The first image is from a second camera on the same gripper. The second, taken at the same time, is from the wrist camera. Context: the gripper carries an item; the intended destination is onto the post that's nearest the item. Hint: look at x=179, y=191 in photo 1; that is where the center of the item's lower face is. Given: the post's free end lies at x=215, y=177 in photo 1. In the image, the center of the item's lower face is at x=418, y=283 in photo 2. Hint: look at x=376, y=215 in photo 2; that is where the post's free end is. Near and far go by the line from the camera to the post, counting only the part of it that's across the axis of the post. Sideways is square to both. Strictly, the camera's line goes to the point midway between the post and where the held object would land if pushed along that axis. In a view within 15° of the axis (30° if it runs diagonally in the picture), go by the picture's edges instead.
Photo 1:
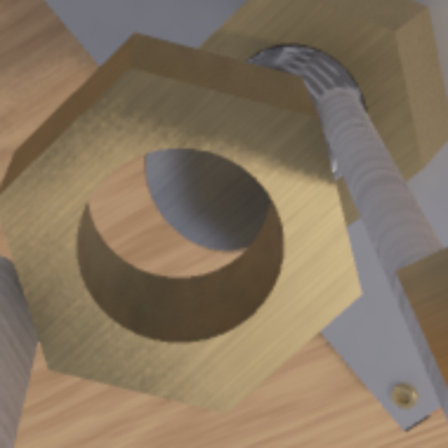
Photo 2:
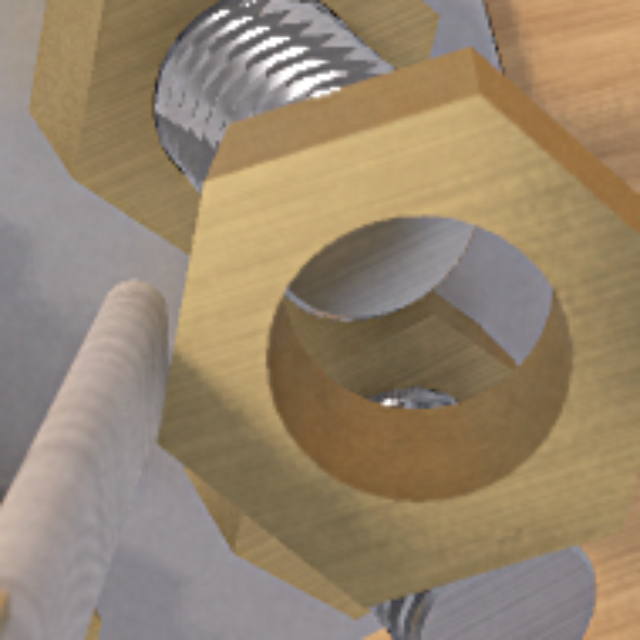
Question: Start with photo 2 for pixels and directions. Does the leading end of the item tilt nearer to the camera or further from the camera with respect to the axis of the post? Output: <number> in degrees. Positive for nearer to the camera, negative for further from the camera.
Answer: -23

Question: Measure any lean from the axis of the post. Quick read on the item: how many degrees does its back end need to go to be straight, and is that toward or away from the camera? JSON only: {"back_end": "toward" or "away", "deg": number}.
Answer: {"back_end": "away", "deg": 23}

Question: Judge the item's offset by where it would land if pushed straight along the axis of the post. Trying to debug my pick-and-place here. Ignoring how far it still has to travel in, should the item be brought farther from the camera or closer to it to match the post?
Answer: Closer

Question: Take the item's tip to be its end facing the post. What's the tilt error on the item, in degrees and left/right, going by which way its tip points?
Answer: 12° right

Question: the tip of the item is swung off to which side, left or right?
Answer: right
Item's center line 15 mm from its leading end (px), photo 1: x=180, y=231
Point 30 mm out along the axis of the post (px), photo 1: x=113, y=254
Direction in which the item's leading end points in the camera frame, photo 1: [-0.01, -0.28, 0.96]
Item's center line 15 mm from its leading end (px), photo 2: x=419, y=339
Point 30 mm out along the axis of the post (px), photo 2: x=519, y=364
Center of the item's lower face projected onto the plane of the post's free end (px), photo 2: x=369, y=231
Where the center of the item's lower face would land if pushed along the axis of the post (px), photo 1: x=214, y=166

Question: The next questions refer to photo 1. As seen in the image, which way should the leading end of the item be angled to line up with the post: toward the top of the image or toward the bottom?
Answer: bottom
